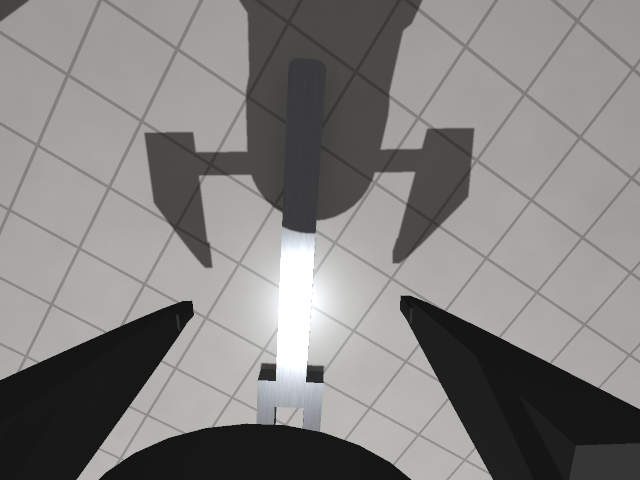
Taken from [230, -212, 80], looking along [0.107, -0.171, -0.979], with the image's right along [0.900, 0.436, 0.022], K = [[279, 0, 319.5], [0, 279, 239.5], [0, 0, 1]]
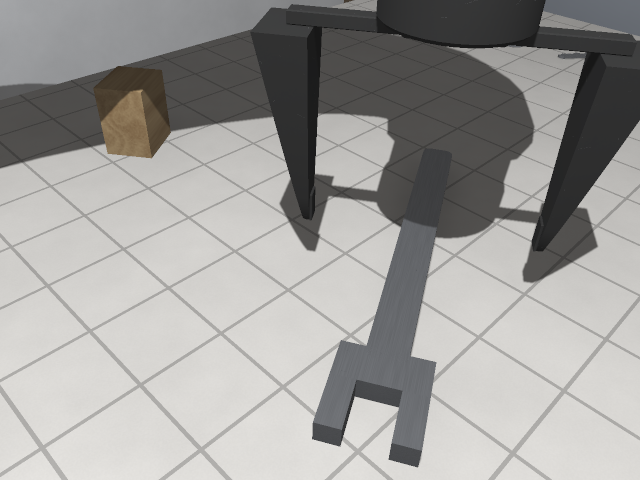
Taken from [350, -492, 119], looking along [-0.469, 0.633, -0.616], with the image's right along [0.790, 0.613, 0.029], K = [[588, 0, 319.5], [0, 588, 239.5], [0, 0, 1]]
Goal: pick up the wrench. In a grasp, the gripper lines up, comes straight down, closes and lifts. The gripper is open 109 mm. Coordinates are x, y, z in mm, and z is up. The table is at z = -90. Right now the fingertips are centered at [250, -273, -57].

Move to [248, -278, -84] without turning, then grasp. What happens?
It's held firmly, and lifts cleanly.

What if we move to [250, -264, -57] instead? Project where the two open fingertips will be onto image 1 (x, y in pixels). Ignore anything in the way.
[199, 293] and [408, 288]

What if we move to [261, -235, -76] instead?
[249, 246] and [439, 241]

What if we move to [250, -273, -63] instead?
[198, 304] and [397, 299]
